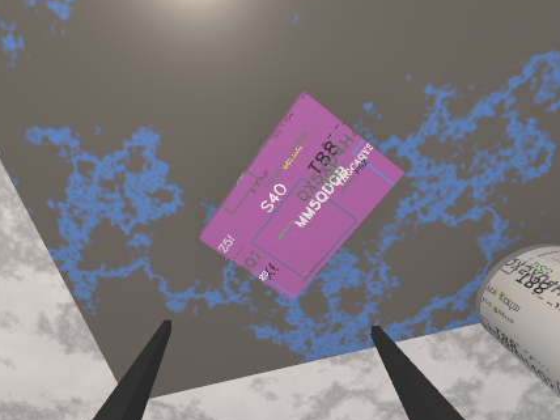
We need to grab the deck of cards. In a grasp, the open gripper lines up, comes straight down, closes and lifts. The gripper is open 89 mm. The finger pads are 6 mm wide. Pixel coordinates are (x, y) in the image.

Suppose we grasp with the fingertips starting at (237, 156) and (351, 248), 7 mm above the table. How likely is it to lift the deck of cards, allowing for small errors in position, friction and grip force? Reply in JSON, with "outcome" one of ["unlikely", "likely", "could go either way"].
{"outcome": "likely"}
